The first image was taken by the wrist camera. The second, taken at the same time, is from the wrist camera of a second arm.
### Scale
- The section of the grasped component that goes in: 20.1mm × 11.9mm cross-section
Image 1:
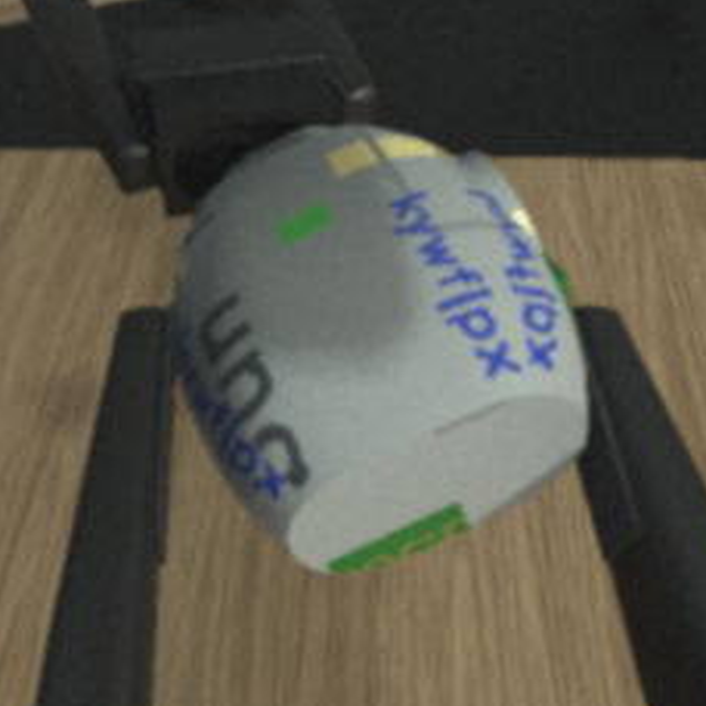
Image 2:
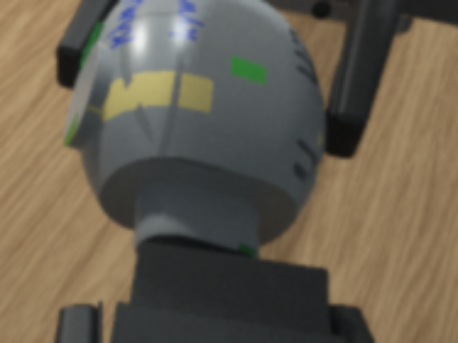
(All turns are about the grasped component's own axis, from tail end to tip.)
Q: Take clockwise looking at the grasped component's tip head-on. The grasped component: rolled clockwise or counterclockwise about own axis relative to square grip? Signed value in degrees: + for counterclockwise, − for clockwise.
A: -22
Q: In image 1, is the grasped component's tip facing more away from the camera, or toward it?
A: Away
